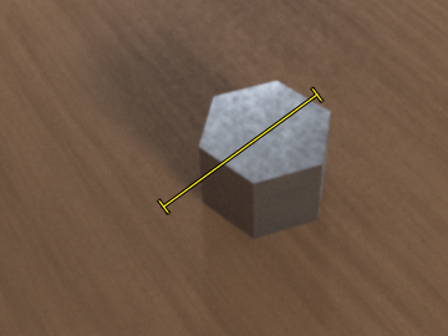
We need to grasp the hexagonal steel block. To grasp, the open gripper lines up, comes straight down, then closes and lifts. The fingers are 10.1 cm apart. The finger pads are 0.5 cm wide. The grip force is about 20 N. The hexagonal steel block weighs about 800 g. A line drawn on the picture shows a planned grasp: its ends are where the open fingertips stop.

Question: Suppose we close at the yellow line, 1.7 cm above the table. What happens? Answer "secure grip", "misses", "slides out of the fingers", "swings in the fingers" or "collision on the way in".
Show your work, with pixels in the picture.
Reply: Open fingertips: (163, 206) and (317, 94)
Way in: clear.
The fingers overlap it by 2.3 cm from their tips.
Width at the pads: 5.4 cm
Once gripped, the pads press on it head-on.
Weight: about 800 g
Center of mass: (265, 157), 1.4 cm horizontally from the middle of where it's gripped
The pads can hold that.
Answer: secure grip
